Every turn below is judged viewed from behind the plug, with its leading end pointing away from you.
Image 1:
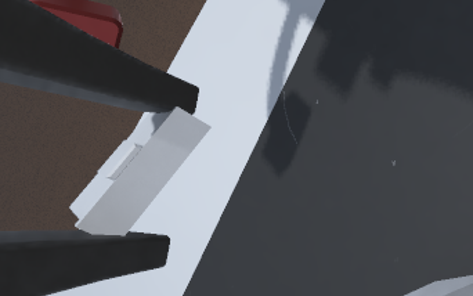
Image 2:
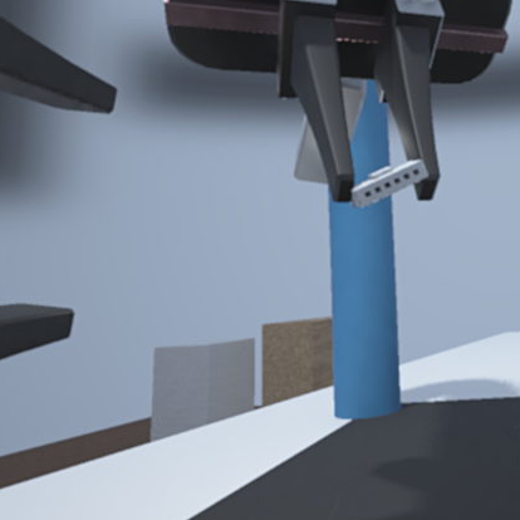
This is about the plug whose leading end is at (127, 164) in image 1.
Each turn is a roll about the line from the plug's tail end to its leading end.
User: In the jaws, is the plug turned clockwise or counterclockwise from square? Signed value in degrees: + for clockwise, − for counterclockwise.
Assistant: 25
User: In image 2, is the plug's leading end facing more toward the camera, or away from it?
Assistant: Toward
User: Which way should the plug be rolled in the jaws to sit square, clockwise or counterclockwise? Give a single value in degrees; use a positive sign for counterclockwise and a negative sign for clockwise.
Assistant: 25
